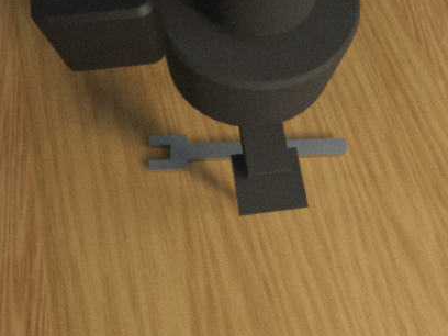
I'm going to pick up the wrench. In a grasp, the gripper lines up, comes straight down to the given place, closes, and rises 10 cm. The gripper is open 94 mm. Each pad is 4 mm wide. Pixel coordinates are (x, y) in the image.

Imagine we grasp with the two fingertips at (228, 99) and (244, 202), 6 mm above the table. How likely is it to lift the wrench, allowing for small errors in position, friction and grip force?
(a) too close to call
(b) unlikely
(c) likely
a
